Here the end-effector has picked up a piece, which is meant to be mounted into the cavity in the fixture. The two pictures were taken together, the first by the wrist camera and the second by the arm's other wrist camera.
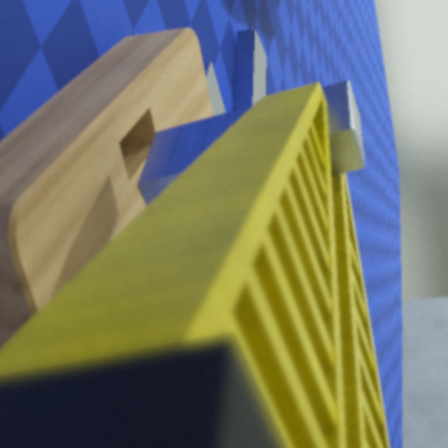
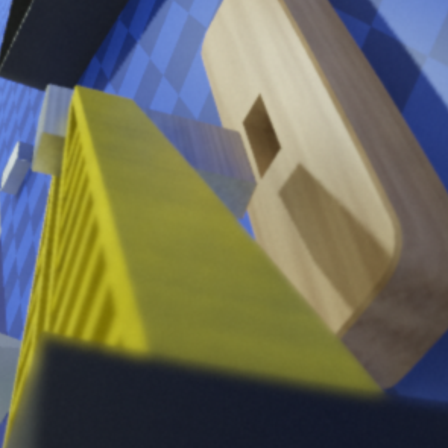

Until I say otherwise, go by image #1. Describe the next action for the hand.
Swing the piece's tail end 9 degrees toward the bottom of the picture, pivoting on its tip. Turn it 6 degrees clockwise, as seen from its tail end. Shift the piece 6 mm toward the top of the picture and 15 mm to the far side. Then guide it straight in.
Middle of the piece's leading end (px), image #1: x=153, y=174
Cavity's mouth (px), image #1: x=139, y=142
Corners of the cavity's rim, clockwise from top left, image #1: x=149, y=106, x=158, y=142, x=128, y=181, x=119, y=142
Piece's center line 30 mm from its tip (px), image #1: x=324, y=129
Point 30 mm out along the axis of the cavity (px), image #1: x=294, y=125
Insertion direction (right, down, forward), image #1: [-0.98, 0.10, 0.18]
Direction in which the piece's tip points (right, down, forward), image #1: [-0.96, 0.24, 0.15]
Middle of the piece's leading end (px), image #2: x=242, y=173
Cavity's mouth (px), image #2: x=260, y=134
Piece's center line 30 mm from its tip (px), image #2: x=72, y=132
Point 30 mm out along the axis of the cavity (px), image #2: x=116, y=84
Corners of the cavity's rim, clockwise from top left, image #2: x=260, y=92, x=281, y=147, x=261, y=180, x=242, y=122
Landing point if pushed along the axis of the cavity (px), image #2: x=279, y=186
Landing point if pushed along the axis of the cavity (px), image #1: x=112, y=178

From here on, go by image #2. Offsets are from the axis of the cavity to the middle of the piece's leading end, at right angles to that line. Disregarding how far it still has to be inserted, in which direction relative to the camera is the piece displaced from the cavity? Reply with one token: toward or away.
toward

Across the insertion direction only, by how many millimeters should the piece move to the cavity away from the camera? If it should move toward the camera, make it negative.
+14 mm
